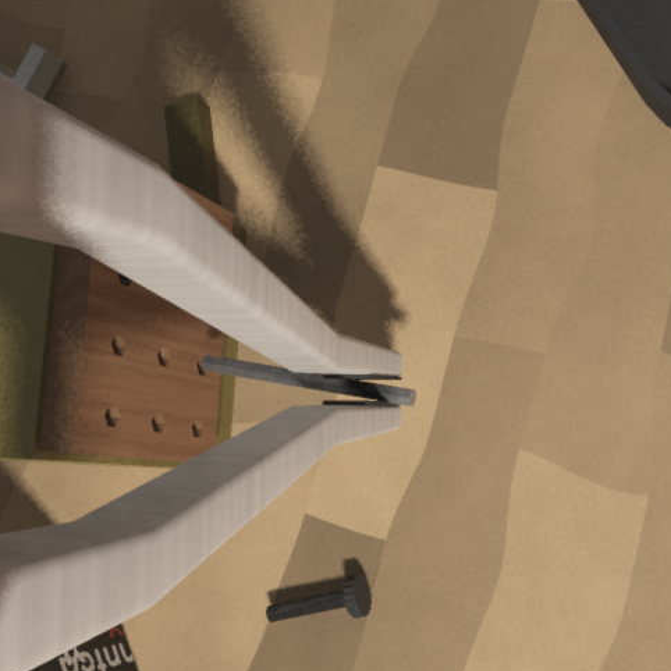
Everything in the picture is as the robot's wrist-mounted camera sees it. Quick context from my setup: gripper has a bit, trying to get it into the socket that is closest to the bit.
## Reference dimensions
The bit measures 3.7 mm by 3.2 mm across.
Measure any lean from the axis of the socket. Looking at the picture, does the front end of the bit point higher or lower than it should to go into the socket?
higher
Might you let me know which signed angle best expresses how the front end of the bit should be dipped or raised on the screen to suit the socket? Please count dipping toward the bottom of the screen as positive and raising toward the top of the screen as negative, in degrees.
+8°
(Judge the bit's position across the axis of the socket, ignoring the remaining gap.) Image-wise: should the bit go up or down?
Up
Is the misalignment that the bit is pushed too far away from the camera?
Yes
